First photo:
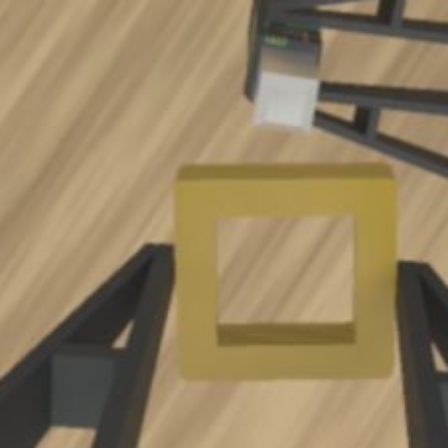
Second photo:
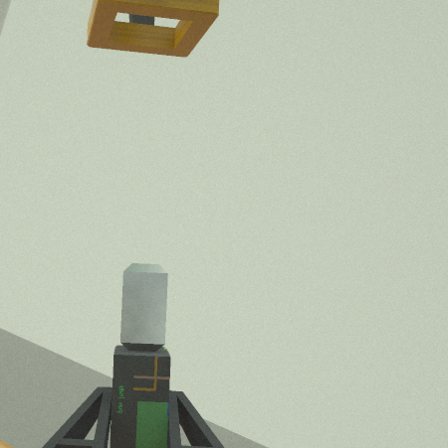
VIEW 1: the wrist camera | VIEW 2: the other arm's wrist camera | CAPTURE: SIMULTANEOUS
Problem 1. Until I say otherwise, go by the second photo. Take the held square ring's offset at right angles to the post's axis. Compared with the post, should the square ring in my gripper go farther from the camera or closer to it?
It should go closer to the camera.

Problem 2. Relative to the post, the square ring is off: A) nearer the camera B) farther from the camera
B

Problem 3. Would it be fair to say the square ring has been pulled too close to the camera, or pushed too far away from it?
pushed

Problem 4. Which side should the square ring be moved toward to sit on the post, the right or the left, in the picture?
right

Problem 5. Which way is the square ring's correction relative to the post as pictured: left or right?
Right
